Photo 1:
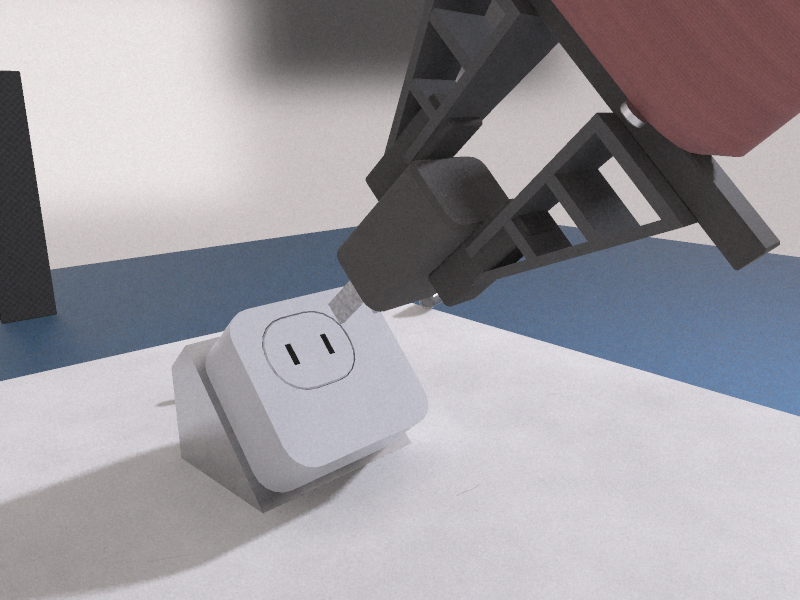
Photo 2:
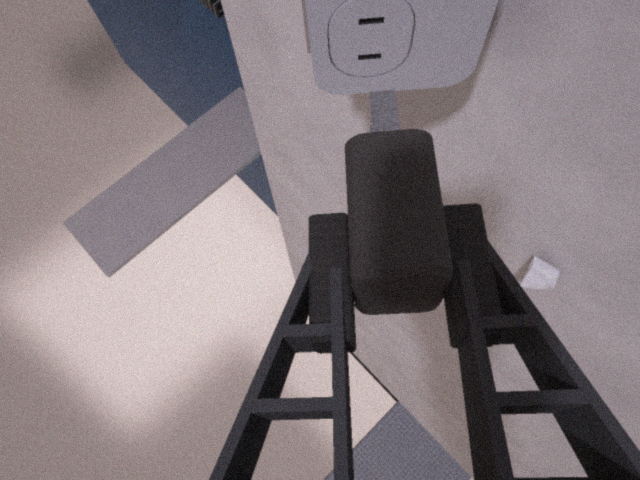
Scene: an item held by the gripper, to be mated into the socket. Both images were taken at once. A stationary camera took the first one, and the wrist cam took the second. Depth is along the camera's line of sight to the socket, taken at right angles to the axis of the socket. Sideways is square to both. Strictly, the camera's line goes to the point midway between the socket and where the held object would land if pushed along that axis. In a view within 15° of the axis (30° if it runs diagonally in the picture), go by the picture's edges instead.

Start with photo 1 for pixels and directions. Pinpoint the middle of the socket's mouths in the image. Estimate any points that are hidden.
(310, 348)
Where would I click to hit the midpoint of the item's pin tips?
(352, 309)
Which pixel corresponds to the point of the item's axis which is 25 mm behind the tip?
(403, 255)
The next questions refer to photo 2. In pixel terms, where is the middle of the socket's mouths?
(370, 39)
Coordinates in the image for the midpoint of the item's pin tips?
(381, 109)
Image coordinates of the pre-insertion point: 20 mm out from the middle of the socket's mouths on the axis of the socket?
(376, 97)
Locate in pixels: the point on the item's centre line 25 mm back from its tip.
(389, 192)
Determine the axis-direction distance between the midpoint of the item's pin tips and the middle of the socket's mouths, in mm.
24.6
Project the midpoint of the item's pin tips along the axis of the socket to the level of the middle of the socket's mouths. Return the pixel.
(374, 37)
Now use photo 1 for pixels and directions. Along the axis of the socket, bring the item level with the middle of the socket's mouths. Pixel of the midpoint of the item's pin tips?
(313, 351)
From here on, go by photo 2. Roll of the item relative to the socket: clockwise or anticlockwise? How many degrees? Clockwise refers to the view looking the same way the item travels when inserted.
2.5 degrees anticlockwise
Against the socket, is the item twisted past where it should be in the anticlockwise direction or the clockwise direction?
anticlockwise
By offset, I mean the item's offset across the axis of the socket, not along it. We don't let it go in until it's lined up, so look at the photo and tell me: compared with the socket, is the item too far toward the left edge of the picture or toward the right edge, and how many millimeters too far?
Toward the right edge, 1.0 mm
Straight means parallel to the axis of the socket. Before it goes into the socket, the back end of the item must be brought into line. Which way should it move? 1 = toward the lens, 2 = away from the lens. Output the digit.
2
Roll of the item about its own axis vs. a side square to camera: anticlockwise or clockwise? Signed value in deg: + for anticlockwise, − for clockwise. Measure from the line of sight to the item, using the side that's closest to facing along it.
-4.3
